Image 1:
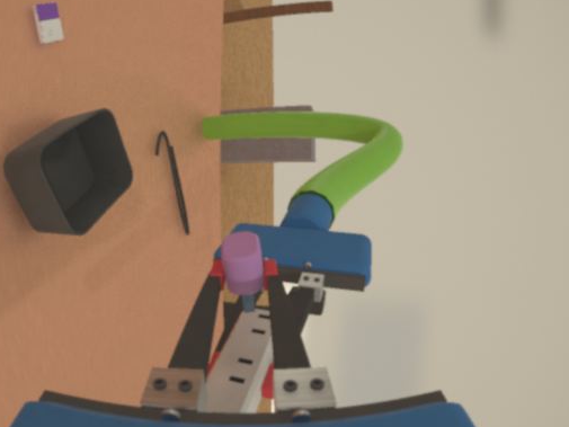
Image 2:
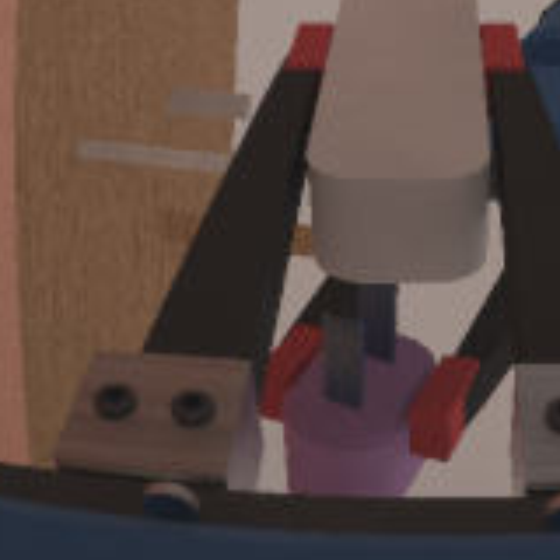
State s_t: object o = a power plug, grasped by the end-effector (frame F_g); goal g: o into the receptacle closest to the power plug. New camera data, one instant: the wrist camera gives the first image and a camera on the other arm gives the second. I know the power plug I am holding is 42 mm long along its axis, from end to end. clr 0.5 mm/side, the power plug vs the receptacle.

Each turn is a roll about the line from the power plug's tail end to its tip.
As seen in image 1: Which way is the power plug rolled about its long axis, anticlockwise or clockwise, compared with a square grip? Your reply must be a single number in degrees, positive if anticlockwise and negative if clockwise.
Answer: 4
